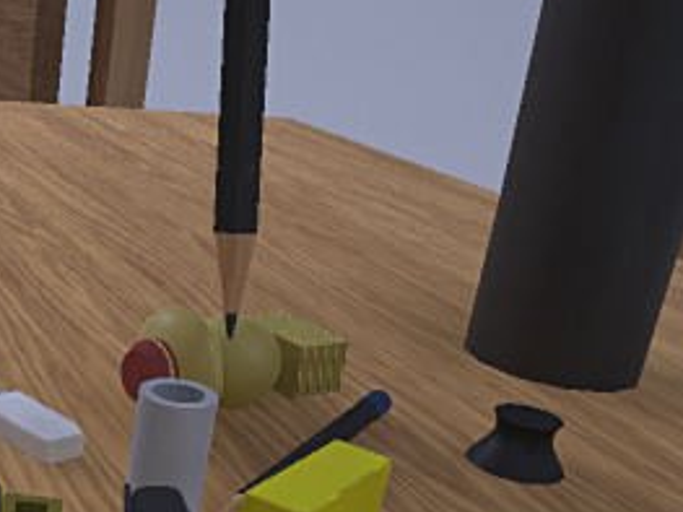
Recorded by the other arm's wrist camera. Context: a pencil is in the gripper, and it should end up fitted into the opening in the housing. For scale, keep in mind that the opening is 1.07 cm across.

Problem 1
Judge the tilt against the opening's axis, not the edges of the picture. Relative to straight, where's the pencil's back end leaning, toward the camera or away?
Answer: It's leaning away from the camera.
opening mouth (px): (178, 392)
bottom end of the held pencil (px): (229, 338)
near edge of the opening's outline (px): (176, 402)
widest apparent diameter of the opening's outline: 54 px
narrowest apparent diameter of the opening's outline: 19 px
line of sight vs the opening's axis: 69.3°
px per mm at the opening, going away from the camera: 1.8
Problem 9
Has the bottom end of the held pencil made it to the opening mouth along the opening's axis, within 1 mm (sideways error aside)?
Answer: no
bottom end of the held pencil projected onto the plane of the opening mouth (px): (218, 402)
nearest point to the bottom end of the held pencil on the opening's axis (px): (188, 329)
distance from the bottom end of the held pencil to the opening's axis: 8.3 mm
